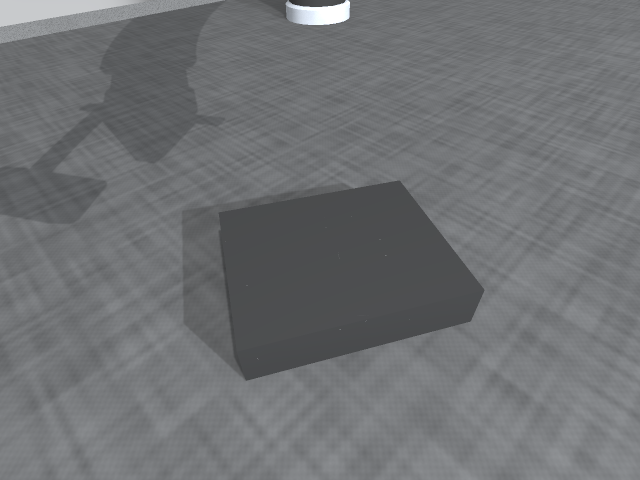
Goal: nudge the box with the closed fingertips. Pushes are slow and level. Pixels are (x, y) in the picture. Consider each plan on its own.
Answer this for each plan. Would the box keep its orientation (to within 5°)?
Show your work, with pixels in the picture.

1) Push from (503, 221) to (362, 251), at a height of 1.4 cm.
Center of mass: (336, 263)
The line of the push goes through the center of mass.
That leaves almost no lever to turn it.
Answer: Yes

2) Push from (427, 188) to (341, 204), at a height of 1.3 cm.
Center of mass: (336, 263)
Looking along the push, its line passes 3.8 cm right of the center of mass.
Pushing on the right turns it counterclockwise.
Answer: No

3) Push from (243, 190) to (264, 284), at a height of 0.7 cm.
Center of mass: (336, 263)
Looking along the push, its line passes 3.3 cm right of the center of mass.
Pushing on the right turns it counterclockwise.
Answer: No

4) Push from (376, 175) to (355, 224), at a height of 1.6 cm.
Center of mass: (336, 263)
Looking along the push, its line passes 0.2 cm left of the center of mass.
The fingertip meets that side 35° from head-on, so it slides along it, and the force ends up left of the center of mass.
That turns it clockwise.
Answer: No

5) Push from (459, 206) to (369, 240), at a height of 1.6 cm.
Center of mass: (336, 263)
Looking along the push, its line passes 0.1 cm right of the center of mass.
That leaves almost no lever to turn it.
Answer: Yes

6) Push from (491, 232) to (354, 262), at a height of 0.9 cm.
Center of mass: (336, 263)
Looking along the push, its line passes 0.1 cm left of the center of mass.
That leaves almost no lever to turn it.
Answer: Yes
